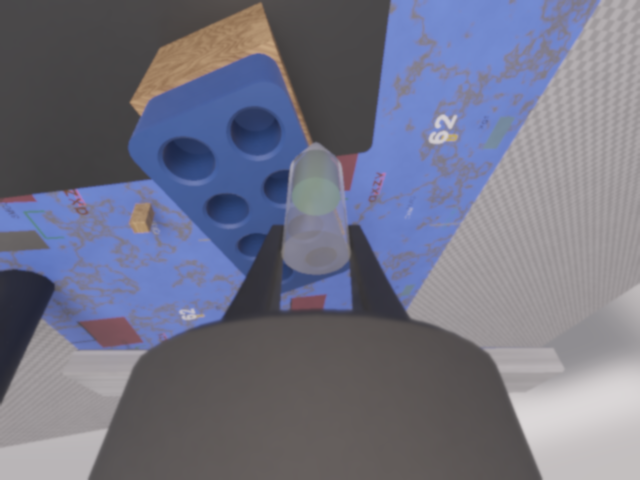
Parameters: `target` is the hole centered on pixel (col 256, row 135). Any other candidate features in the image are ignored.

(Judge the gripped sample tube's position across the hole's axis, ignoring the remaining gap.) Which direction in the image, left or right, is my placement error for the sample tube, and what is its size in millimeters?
Right, 28.4 mm
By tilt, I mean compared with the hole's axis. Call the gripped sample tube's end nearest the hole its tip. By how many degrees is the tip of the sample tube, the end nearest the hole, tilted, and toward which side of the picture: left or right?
10° to the right
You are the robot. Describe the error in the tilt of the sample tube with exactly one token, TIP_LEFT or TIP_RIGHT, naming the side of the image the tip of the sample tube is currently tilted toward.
TIP_RIGHT
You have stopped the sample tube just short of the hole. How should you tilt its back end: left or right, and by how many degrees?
Right, 10°
